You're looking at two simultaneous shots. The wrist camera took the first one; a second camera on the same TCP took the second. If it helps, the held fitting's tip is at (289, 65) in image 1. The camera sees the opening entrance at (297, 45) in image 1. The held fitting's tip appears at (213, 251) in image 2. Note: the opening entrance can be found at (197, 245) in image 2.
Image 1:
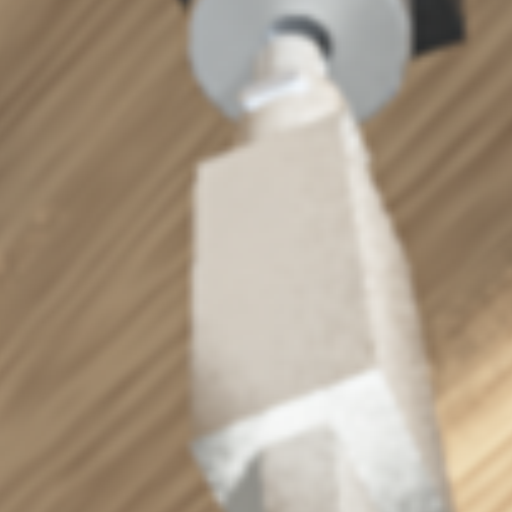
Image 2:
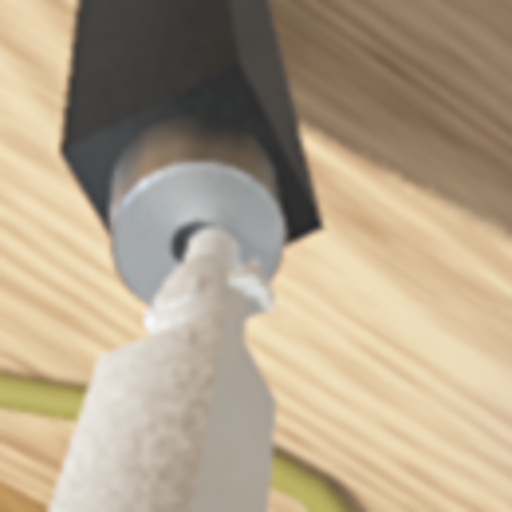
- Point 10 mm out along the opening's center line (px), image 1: (291, 109)
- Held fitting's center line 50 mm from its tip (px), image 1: (321, 413)
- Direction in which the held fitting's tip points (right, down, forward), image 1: [-0.10, -0.41, 0.90]
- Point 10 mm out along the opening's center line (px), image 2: (201, 295)
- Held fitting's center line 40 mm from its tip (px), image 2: (170, 468)
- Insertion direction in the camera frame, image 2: [-0.01, -0.52, 0.85]
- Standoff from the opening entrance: 0.5 mm
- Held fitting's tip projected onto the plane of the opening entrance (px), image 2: (213, 249)
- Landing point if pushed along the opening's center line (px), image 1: (290, 62)
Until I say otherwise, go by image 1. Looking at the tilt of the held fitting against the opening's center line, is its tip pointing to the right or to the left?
Left
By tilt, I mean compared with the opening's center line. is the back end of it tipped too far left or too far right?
right
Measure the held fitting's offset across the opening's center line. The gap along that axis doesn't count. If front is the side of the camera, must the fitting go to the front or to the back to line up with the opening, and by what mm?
To the front, 1.5 mm.
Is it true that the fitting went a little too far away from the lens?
Yes
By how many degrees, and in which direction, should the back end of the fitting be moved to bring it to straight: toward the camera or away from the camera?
7°, away from the camera
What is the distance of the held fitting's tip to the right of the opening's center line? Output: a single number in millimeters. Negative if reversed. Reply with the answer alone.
-0.4
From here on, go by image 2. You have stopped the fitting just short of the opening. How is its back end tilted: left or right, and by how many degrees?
Left, 7°
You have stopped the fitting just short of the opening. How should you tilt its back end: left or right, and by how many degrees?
Right, 7°
